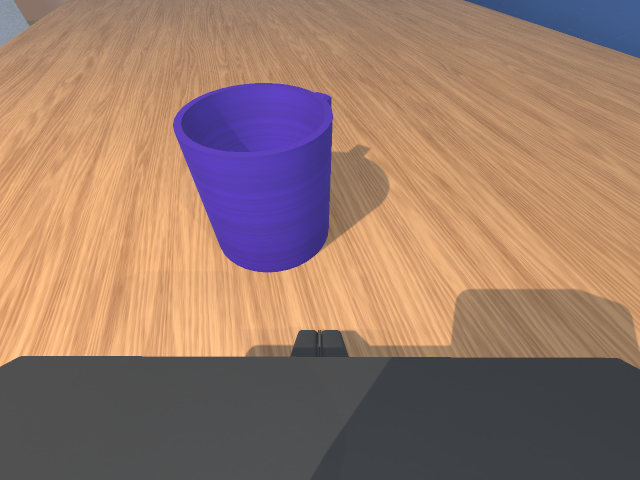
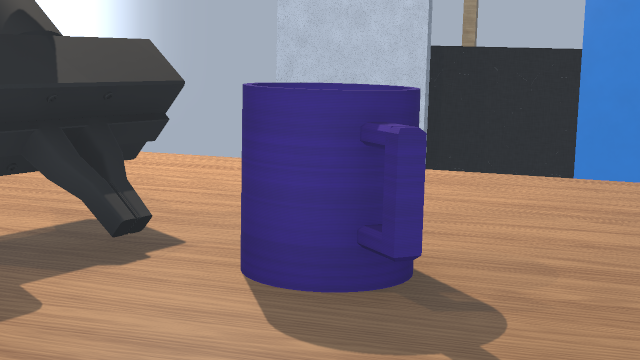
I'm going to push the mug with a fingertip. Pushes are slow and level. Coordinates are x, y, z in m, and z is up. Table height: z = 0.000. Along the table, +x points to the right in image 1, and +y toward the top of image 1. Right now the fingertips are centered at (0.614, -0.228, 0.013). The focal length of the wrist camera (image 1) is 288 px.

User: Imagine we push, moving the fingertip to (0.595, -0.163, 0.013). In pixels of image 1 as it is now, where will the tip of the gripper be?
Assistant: (287, 236)

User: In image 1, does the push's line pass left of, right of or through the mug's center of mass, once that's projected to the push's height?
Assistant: Through it

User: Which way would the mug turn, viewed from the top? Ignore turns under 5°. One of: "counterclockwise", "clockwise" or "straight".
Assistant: straight

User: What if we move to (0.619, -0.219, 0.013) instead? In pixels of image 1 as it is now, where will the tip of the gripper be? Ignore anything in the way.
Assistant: (329, 325)

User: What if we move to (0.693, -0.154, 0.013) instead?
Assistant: (444, 226)

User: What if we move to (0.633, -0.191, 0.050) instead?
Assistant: (361, 228)
